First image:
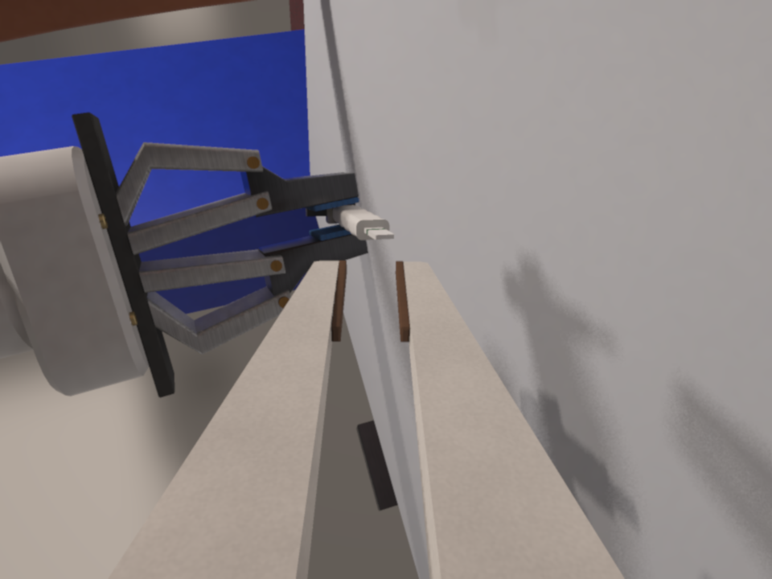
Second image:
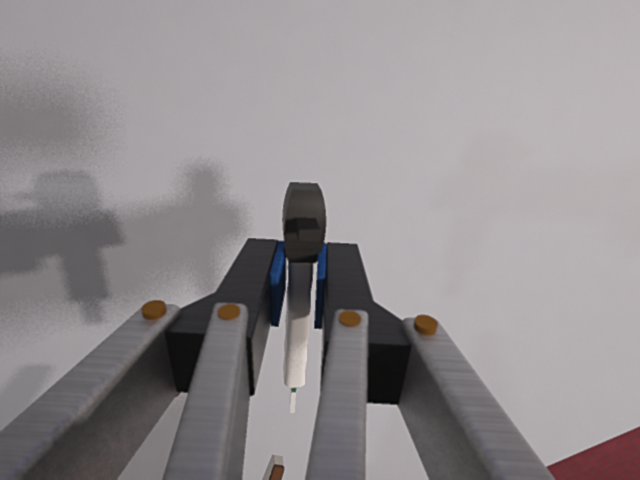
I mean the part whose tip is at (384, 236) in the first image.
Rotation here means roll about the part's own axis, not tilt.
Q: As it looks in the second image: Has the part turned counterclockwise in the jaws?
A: yes

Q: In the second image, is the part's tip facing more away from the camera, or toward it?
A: away
